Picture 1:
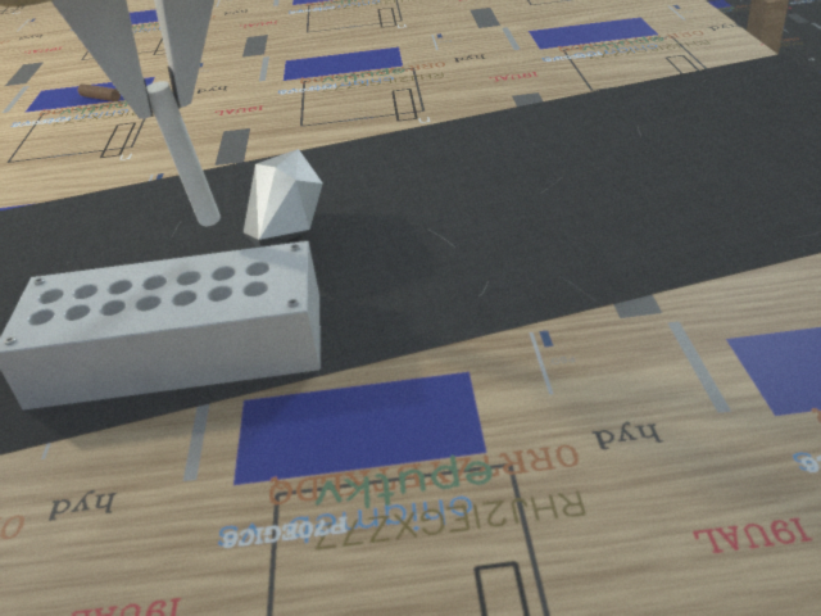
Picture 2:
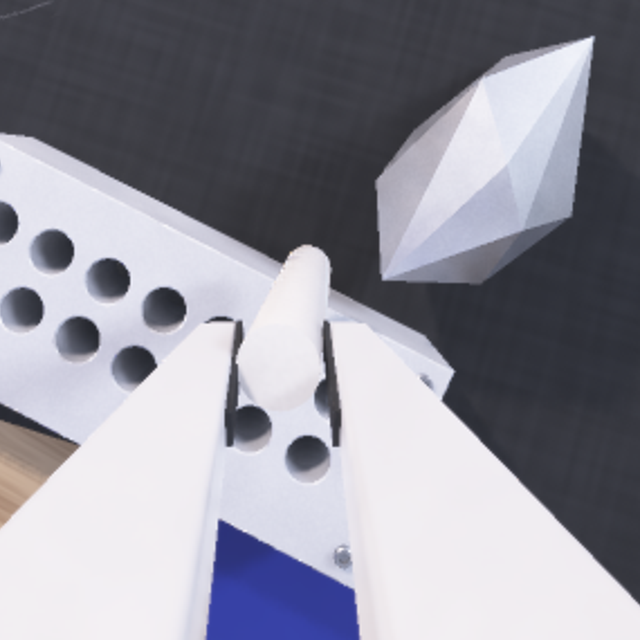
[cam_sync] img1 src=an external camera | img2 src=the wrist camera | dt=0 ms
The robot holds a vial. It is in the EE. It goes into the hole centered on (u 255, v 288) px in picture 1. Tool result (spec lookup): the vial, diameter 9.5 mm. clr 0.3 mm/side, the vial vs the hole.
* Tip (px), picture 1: (210, 220)
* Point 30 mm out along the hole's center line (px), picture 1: (238, 224)
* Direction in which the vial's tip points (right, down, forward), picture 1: [0.16, 0.74, 0.65]
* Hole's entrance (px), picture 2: (307, 460)
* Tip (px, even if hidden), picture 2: (308, 268)
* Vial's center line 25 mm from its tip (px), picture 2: (300, 294)
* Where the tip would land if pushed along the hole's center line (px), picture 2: (305, 259)
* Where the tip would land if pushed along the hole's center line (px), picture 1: (216, 243)
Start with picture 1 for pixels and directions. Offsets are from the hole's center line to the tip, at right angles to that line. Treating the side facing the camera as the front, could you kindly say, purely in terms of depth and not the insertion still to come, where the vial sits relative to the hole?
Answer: Behind it
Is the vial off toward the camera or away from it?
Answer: away
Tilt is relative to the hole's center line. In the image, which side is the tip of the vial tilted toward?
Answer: Right
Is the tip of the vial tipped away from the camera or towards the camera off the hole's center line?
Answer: Away
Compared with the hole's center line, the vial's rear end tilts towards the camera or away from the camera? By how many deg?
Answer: 2.3° towards
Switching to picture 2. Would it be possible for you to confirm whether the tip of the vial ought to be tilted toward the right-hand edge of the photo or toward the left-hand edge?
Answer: It ought to be tilted toward the left-hand edge.
